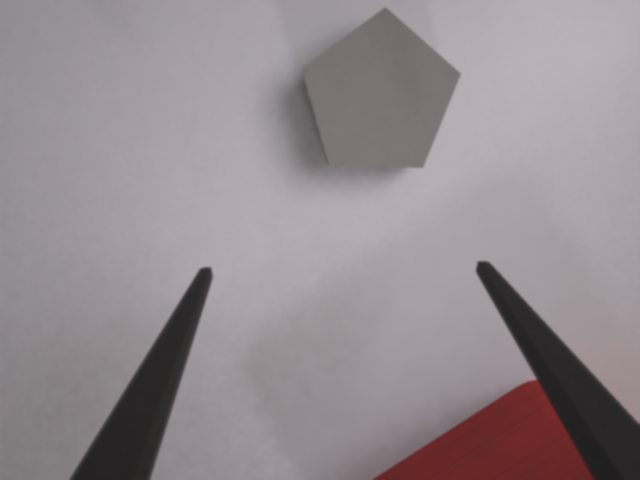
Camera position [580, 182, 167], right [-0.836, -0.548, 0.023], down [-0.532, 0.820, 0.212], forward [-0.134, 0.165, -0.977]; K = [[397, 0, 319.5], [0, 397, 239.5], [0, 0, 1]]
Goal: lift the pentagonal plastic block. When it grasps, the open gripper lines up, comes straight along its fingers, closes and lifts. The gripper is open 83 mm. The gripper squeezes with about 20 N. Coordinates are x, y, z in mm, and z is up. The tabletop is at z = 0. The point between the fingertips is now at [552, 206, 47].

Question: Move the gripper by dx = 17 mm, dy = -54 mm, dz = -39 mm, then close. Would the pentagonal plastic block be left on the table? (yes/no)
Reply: no

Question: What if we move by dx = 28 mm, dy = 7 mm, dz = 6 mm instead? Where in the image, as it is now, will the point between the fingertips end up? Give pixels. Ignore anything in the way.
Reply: [254, 244]

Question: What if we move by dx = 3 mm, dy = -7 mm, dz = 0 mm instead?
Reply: [349, 243]
